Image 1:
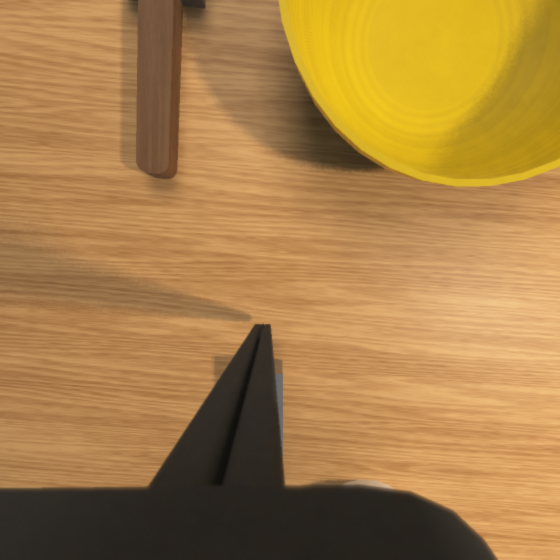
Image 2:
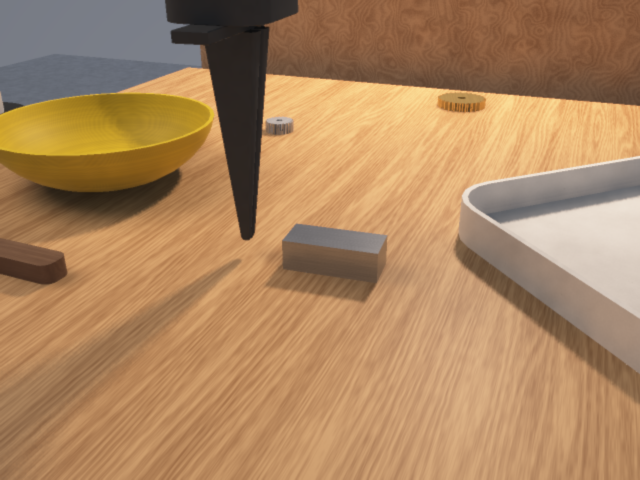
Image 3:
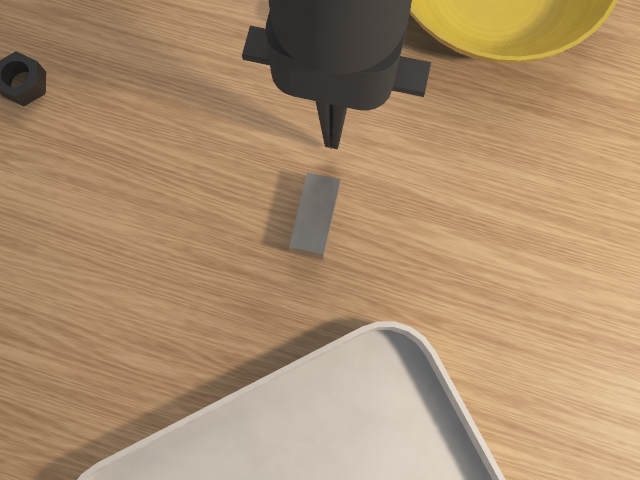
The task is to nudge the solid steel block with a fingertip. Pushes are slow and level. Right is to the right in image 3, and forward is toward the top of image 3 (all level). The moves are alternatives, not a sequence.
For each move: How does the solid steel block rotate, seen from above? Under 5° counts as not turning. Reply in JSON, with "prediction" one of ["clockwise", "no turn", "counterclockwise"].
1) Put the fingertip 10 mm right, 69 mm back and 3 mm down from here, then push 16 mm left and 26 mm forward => {"prediction": "counterclockwise"}
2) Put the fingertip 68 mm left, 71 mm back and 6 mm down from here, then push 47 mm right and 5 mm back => {"prediction": "counterclockwise"}
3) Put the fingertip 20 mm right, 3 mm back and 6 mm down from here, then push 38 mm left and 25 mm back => {"prediction": "counterclockwise"}
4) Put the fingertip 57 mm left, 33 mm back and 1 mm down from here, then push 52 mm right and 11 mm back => {"prediction": "clockwise"}
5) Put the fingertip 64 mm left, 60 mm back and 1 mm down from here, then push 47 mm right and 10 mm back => {"prediction": "counterclockwise"}
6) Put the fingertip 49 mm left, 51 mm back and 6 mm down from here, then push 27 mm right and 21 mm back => {"prediction": "counterclockwise"}
